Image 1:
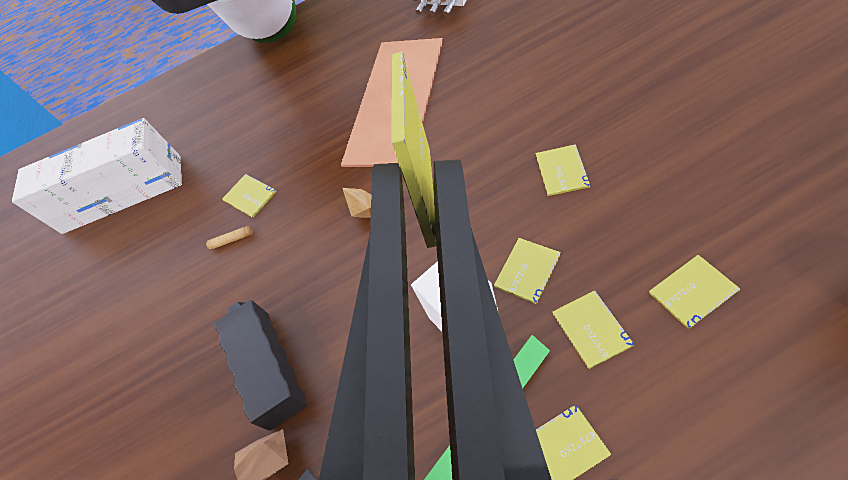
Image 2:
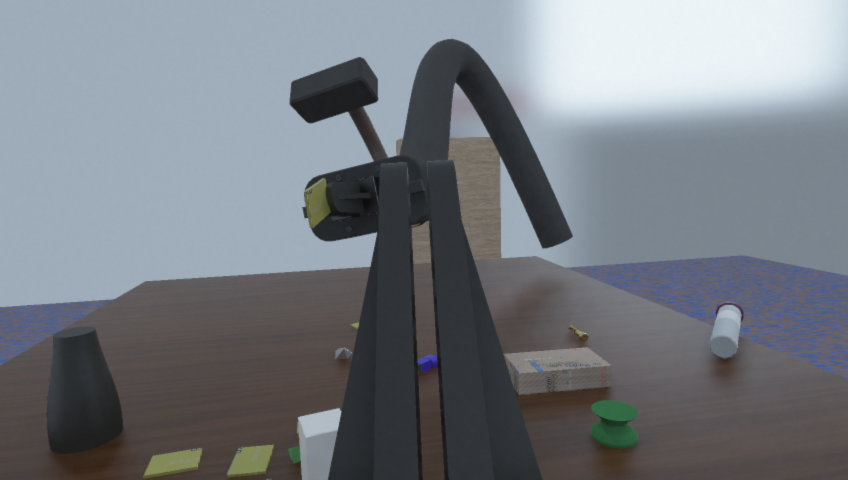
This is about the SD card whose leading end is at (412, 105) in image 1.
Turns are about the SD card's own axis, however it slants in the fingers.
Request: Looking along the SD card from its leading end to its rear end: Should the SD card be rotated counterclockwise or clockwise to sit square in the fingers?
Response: counterclockwise
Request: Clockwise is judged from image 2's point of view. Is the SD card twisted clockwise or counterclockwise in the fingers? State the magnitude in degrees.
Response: clockwise, 12°
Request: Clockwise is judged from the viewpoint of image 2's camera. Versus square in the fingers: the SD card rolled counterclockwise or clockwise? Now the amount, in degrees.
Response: clockwise, 12°
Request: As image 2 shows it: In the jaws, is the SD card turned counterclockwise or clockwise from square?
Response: clockwise
